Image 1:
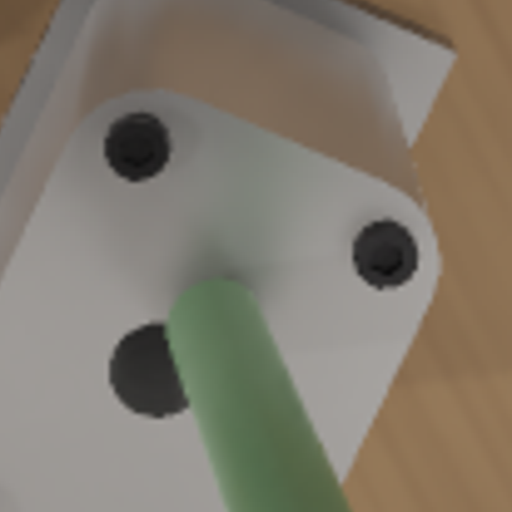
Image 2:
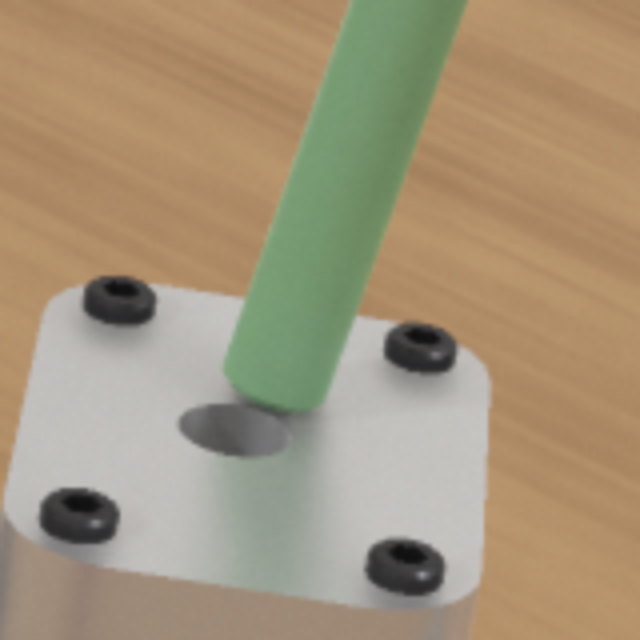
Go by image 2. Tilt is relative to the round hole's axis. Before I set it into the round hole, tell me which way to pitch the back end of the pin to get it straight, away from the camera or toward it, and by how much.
Toward the camera by 3°

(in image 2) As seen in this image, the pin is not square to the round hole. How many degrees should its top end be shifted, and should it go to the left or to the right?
9 degrees, to the left

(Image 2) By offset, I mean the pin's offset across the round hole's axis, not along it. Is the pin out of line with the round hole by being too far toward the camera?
No

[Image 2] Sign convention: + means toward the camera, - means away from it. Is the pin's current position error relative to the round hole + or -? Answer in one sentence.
The error is -.

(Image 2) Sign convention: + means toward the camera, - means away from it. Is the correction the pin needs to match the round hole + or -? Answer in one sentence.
The correction is +.

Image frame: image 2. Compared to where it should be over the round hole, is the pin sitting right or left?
right

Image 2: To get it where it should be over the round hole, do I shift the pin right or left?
left
